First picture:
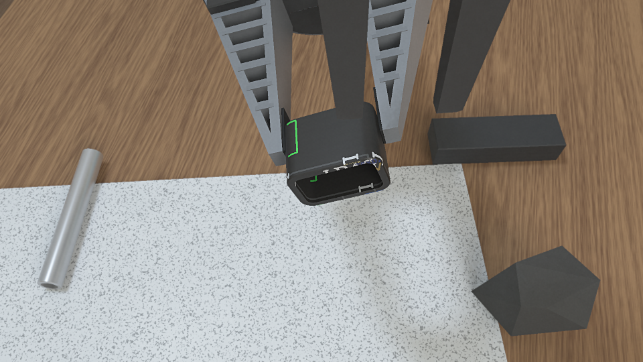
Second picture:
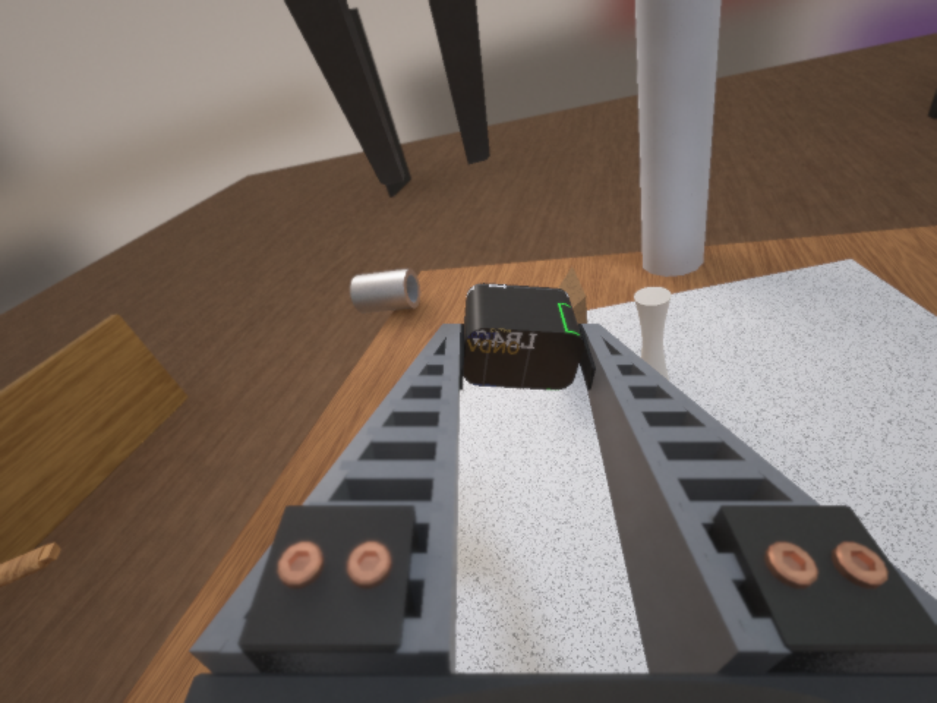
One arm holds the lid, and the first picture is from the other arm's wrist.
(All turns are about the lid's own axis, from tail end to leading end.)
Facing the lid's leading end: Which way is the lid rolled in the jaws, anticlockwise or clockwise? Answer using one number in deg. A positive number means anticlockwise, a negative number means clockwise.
4
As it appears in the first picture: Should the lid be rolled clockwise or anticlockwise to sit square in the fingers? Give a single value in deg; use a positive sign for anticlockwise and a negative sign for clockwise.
-4
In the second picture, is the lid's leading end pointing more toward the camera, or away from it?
away
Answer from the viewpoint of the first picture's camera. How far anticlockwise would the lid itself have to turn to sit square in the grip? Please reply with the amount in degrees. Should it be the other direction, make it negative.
-4
